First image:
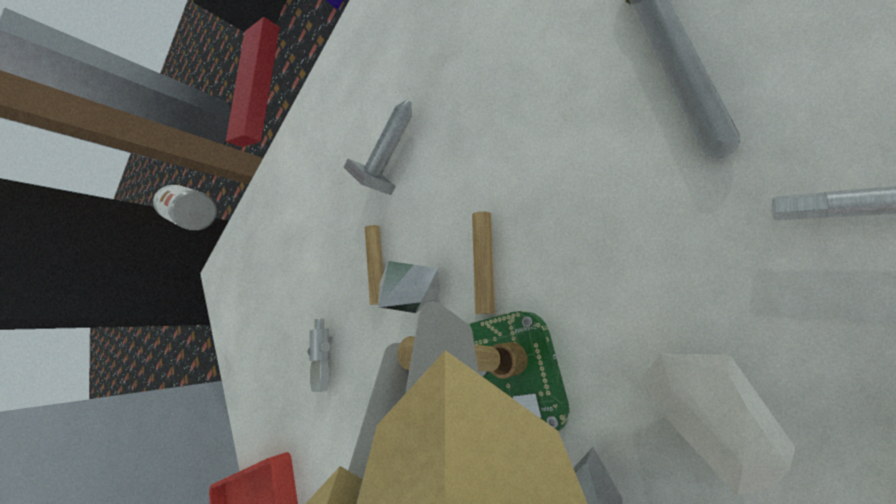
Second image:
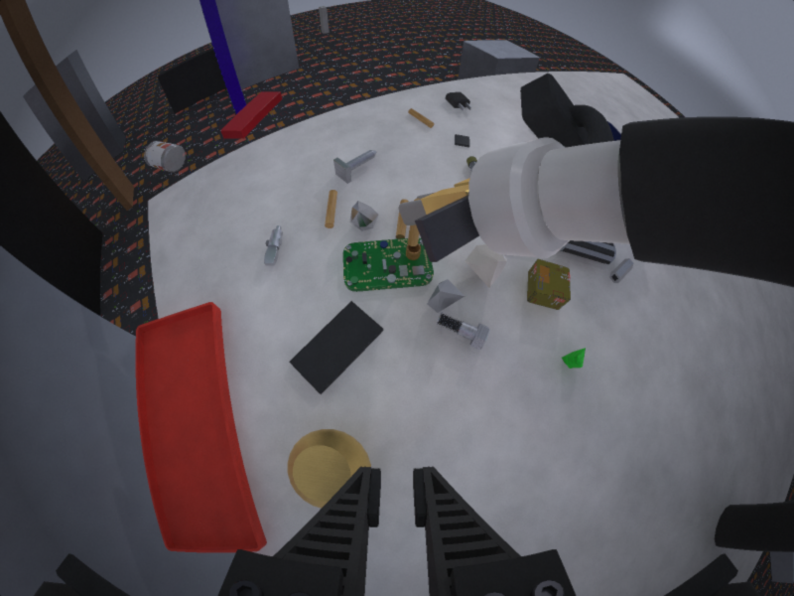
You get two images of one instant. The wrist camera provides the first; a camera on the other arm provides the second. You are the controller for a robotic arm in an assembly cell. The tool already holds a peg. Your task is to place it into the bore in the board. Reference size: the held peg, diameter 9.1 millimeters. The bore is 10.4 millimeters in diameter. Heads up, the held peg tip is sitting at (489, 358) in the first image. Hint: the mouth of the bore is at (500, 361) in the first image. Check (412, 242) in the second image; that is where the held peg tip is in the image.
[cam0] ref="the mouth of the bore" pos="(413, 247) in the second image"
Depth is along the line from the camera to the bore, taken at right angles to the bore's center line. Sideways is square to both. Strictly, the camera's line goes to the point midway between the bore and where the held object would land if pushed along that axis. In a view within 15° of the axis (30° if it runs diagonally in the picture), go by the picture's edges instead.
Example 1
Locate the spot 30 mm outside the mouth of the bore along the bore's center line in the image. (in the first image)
(454, 371)
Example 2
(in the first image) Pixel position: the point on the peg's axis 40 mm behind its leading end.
(422, 353)
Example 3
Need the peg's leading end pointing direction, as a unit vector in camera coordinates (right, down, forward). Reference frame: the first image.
[0.57, 0.27, 0.77]
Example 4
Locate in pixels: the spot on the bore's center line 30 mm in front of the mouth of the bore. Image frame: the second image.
(416, 226)
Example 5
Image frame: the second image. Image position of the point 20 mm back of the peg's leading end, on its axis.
(415, 226)
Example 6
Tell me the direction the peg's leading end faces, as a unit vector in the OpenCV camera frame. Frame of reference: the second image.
[-0.07, 0.54, 0.84]
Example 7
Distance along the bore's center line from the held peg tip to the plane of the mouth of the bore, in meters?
0.0056 m
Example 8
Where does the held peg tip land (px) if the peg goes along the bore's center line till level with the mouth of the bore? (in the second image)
(412, 246)
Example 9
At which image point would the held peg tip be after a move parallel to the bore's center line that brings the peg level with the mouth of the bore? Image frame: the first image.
(496, 357)
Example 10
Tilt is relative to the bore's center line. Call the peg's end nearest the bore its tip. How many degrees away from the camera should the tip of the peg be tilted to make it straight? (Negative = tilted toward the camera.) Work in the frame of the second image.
8°
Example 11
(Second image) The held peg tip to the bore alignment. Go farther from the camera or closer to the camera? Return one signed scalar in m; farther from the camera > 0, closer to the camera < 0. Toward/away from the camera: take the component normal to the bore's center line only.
-0.0013
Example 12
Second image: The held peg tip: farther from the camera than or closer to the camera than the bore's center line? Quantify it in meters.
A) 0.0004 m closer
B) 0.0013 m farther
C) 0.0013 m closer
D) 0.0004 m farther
B
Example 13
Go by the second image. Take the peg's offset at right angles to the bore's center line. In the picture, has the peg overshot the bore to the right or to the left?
It has overshot to the left.
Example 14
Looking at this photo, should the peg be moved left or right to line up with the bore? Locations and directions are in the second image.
It should be moved right.
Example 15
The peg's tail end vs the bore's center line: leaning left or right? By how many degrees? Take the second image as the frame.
Right, 2 deg
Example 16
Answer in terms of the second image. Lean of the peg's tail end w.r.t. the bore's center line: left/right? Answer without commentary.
Right
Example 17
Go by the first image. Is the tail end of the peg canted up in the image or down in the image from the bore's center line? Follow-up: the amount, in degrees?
Up, 7 deg
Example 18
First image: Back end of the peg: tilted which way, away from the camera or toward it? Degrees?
Toward the camera, 4°
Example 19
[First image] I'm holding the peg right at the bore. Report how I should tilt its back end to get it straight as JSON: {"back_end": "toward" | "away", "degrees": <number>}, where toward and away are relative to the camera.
{"back_end": "away", "degrees": 4}
